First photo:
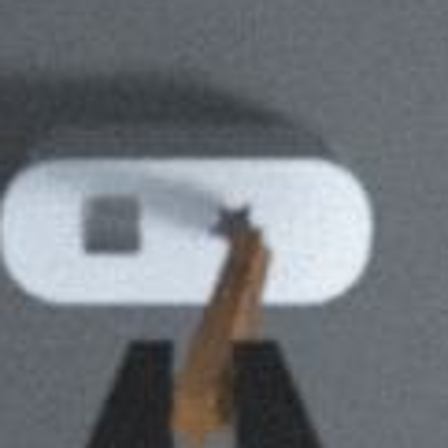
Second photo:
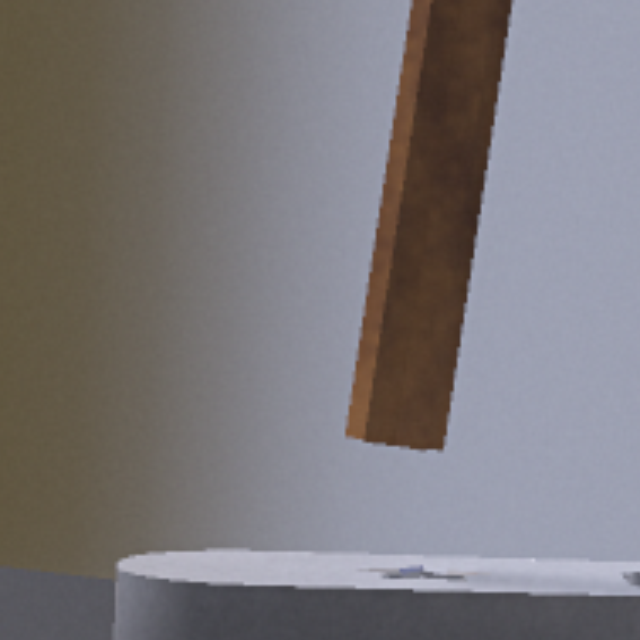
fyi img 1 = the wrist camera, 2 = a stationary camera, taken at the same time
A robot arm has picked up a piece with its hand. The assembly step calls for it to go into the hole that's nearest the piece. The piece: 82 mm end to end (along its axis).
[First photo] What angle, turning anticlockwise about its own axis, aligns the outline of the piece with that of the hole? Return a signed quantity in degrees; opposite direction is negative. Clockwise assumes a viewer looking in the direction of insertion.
0

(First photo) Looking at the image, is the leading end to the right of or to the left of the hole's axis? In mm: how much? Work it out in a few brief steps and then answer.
Leading end at (251, 243), hole at (233, 226)
Gap along the axis ≈ 9.9 mm
Pushed straight in, it lands at (249, 229)
Its miss has a component of 15.6 px to the right
Scale that way ≈ 5.8 px/mm
Offset = 15.6 / 5.8 = 2.7 mm
So: Right, 2.7 mm

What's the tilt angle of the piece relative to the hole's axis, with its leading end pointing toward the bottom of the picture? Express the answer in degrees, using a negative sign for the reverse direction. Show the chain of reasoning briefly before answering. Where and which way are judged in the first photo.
Leading end at (251, 243)
50 mm back along its center line: (221, 334)
If it were straight, that would be at (262, 333)
The difference has a component of 2.4 px toward the bottom of the picture
At about 7.21 px/mm, that's 2.4 / 7.21 = 0.3 mm
Its tail end leans asin(0.3 / 50) = 0° that way
So: 0

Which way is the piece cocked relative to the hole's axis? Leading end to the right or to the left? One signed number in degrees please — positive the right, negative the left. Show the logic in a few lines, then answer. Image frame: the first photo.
Leading end at (251, 243)
50 mm back along its center line: (221, 334)
If it were straight, that would be at (262, 333)
The difference has a component of 40.6 px to the left
At about 7.48 px/mm, that's 40.6 / 7.48 = 5.4 mm
Its tail end leans asin(5.4 / 50) = 6° that way, so its leading end points to the right
So: 6
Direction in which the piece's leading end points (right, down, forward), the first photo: [0.11, -0.28, 0.95]
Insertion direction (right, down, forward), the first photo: [0.00, -0.28, 0.96]
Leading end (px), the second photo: (394, 444)
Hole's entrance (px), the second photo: (423, 573)
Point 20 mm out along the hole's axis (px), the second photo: (434, 316)
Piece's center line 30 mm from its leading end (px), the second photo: (452, 63)
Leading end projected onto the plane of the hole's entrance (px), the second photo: (389, 571)
